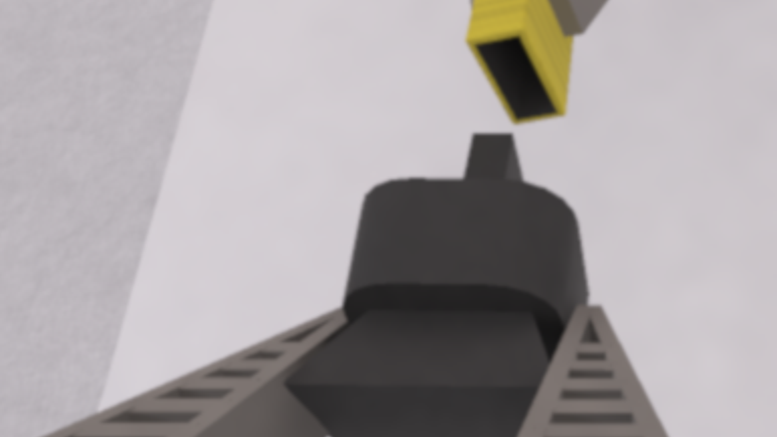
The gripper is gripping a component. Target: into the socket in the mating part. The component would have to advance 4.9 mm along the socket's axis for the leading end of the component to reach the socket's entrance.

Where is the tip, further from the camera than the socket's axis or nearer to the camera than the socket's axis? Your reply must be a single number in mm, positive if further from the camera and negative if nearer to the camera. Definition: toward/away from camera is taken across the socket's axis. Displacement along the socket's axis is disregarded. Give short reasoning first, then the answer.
Tip at (501, 163), socket at (518, 80)
Gap along the axis ≈ 4.9 mm
Pushed straight in, it lands at (504, 145)
Its miss has a component of 66.6 px further from the camera
Scale that way ≈ 3.62 px/mm
Offset = 66.6 / 3.62 = 18.4 mm
Final answer: 18.4
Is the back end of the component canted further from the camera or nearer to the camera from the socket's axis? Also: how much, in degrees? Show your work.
Tip at (501, 163)
50 mm back along its center line: (462, 385)
If it were straight, that would be at (467, 384)
The difference has a component of 1.2 px further from the camera
At about 2.6 px/mm, that's 1.2 / 2.6 = 0.5 mm
Its back end leans asin(0.5 / 50) = 1° that way, so its tip points nearer to the camera
Final answer: further, 1°
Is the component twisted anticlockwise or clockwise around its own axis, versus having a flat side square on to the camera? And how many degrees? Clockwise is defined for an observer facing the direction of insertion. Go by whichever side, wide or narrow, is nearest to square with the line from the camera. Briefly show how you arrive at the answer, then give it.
Across its tip, its midline runs from (483, 163) to (520, 163)
Square to the camera, that would run from (483, 159) to (520, 167)
So it's rolled about 16° anticlockwise
Final answer: anticlockwise, 16°
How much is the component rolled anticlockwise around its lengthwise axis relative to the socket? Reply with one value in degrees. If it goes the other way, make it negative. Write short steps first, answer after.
Across its tip, its midline runs from (483, 163) to (520, 163)
Matched to the socket, that would run from (484, 166) to (518, 160)
So it's rolled about 14° clockwise
Final answer: -14
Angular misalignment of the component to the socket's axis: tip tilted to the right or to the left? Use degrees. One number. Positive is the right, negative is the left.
1
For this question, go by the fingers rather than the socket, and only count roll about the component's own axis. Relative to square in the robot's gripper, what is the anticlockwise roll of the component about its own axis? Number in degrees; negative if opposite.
-1
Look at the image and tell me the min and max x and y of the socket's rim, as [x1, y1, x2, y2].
[473, 35, 558, 120]
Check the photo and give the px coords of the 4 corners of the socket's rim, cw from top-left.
(473, 44), (519, 35), (558, 113), (516, 120)
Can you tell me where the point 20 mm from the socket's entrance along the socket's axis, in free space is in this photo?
(506, 159)
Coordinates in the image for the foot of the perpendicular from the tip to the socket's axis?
(515, 98)
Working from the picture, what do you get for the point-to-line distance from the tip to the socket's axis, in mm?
18.4 mm
